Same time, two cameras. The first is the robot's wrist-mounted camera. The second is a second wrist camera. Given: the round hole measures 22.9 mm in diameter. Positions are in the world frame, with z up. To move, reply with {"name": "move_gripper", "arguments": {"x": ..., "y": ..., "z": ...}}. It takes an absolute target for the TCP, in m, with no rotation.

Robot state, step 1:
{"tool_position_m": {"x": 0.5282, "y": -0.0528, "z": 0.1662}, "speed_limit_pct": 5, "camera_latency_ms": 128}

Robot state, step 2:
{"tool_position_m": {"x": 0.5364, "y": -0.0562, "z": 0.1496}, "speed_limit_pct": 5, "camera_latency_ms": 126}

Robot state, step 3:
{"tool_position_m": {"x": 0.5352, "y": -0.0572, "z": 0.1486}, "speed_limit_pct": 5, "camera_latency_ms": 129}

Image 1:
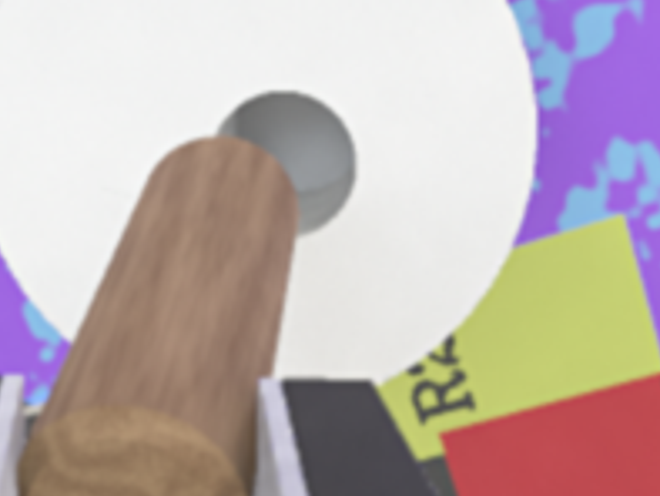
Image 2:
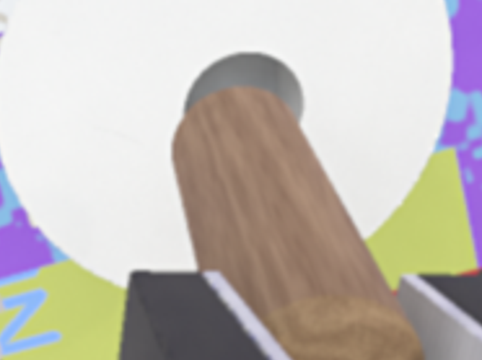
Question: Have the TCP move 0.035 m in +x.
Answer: {"name": "move_gripper", "arguments": {"x": 0.5702, "y": -0.0572, "z": 0.1486}}

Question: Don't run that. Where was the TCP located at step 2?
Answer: {"x": 0.5364, "y": -0.0562, "z": 0.1496}
